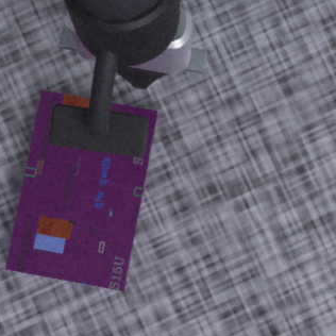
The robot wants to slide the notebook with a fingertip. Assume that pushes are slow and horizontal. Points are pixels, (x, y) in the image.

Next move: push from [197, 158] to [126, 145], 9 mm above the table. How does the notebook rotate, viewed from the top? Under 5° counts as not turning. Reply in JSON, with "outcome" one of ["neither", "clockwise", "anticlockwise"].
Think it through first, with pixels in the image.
In the image, it goes mostly left.
The center of mass is at [82, 190].
The push's line passes above the center of mass.
Pushing left, above the center of mass, turns it counterclockwise.
Answer: {"outcome": "anticlockwise"}
